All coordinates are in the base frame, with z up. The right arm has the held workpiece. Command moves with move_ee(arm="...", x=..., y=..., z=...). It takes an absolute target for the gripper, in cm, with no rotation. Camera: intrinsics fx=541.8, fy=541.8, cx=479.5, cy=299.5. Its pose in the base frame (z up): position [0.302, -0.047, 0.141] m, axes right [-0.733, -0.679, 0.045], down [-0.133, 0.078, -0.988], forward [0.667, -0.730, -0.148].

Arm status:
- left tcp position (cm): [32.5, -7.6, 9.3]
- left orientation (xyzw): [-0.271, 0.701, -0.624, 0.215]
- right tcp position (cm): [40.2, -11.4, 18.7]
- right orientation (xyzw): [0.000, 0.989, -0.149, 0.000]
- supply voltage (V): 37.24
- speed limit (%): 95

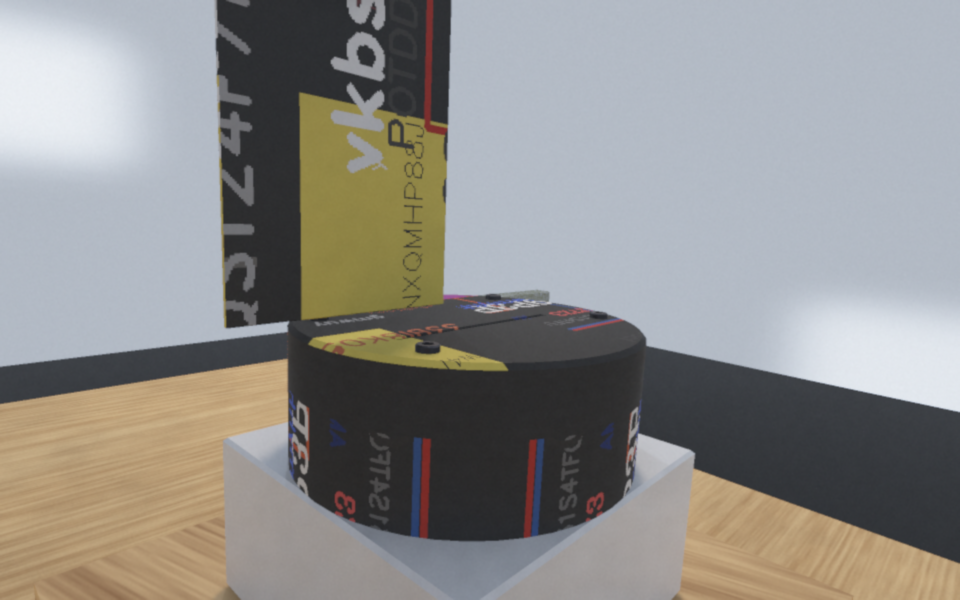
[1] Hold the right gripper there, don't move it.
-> move_ee(arm="right", x=40.2, y=-11.4, z=18.7)
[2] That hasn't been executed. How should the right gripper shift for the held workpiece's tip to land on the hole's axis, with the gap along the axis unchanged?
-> move_ee(arm="right", x=39.5, y=-14.8, z=18.7)
